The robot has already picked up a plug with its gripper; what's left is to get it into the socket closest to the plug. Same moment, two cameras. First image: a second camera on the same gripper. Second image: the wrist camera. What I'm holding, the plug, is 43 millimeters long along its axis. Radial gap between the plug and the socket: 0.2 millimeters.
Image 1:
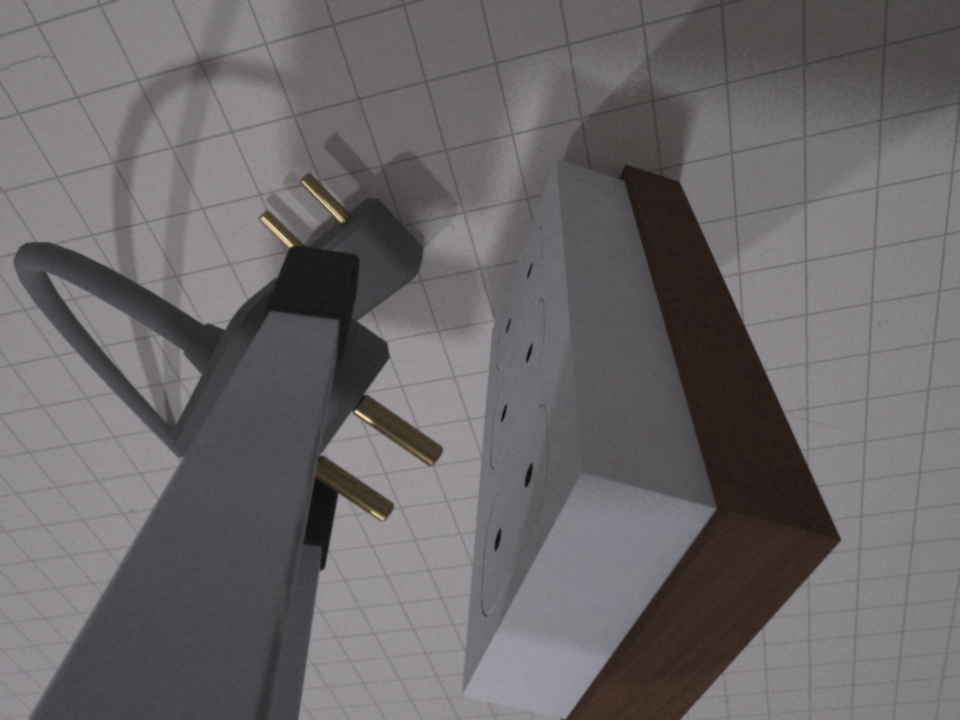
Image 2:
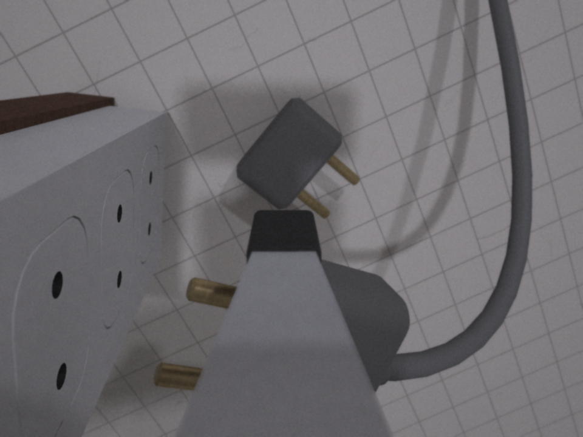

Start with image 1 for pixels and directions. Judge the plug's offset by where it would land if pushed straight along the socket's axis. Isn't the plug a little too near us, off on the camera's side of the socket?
No
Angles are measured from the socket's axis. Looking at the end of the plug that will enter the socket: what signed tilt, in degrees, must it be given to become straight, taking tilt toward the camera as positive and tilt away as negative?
3°
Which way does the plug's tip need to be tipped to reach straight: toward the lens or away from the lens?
Toward the lens, by 3°.
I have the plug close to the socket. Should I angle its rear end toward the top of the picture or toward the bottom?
Bottom
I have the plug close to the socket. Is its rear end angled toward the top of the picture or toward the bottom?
Top
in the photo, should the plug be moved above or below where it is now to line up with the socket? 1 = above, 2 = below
1
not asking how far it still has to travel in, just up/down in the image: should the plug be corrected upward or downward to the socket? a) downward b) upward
b
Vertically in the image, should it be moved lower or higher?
Higher
